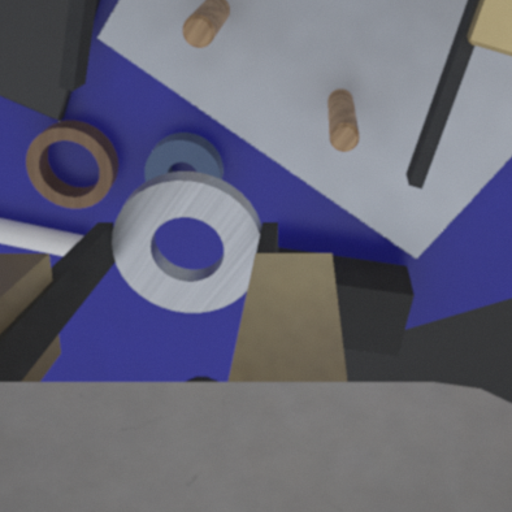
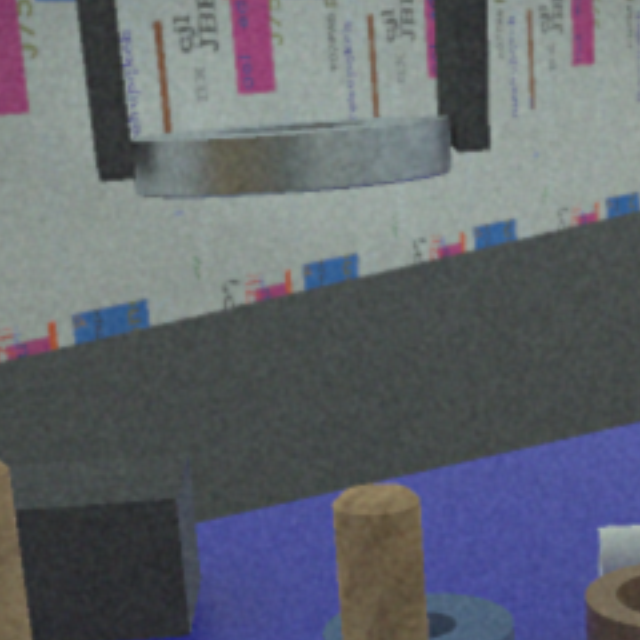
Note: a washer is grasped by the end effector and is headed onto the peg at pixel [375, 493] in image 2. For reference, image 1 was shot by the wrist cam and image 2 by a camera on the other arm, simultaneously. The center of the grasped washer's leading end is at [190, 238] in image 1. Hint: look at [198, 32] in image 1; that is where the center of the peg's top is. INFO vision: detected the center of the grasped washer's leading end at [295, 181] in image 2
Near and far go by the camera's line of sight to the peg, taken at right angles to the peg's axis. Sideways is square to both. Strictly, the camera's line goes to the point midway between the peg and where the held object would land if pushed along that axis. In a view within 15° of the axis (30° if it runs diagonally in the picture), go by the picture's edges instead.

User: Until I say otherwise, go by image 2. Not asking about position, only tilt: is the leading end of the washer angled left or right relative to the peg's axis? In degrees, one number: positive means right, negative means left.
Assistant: 1.1
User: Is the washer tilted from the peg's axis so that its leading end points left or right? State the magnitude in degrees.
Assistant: 1.1° right
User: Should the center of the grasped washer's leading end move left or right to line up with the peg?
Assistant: Right
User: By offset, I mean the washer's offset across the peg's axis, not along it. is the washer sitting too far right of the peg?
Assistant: no
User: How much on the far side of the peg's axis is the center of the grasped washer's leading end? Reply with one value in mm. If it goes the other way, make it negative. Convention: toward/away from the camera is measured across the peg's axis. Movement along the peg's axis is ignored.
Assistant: 43.2
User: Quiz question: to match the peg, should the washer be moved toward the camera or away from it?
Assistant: Toward it
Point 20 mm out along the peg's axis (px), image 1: [184, 49]
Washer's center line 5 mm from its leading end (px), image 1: [187, 248]
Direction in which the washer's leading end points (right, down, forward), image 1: [0.00, -0.48, 0.88]
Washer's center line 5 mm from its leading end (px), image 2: [290, 134]
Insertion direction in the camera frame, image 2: [0.04, 0.96, 0.28]
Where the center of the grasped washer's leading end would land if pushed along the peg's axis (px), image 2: [311, 393]
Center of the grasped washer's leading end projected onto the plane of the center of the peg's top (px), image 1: [205, 199]
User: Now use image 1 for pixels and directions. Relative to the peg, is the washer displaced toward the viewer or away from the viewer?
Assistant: Away from the viewer
